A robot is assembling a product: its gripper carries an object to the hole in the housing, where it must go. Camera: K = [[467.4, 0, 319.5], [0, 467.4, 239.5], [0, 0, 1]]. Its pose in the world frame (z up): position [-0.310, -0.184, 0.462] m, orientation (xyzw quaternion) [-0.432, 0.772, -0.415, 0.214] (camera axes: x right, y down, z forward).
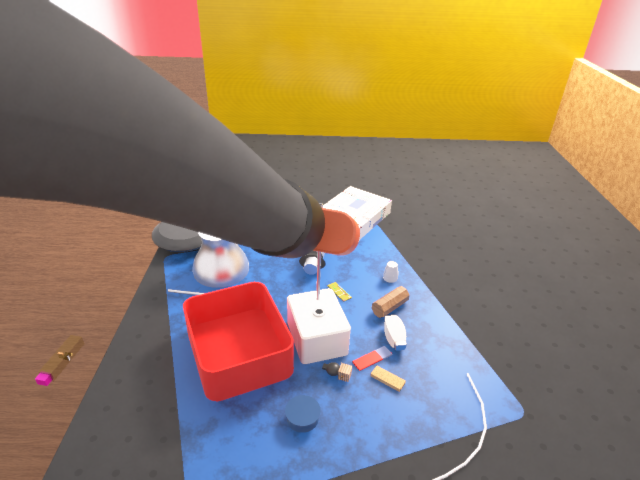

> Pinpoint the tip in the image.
(317, 299)
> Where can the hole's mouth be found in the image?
(319, 311)
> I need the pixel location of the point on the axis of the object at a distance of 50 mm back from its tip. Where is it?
(318, 268)
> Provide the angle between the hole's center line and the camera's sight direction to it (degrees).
47 degrees
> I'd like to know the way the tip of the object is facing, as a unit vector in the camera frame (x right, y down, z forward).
[-0.03, 0.83, 0.56]
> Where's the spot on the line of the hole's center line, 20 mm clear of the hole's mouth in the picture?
(319, 299)
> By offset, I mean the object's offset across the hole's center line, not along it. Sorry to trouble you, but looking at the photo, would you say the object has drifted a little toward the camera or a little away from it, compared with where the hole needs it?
toward
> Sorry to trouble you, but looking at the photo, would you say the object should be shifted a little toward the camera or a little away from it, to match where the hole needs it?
away
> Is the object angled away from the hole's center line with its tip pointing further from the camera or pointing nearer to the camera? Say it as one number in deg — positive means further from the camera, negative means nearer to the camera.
0
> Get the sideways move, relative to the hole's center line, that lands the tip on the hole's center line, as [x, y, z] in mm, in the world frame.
[4.8, -5.8, 0.0]
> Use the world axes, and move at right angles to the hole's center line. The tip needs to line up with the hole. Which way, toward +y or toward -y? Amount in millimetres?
-y, 5.8 mm
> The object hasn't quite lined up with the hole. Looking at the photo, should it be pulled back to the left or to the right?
It should be pulled back to the right.
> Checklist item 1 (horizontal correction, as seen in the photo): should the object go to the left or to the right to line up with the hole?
Right
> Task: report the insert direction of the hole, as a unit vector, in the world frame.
[0.00, 0.00, -1.00]
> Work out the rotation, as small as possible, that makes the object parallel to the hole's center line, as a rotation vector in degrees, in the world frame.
[0, 0, 0]
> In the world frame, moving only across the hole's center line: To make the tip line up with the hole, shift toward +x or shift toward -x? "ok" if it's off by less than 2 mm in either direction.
+x
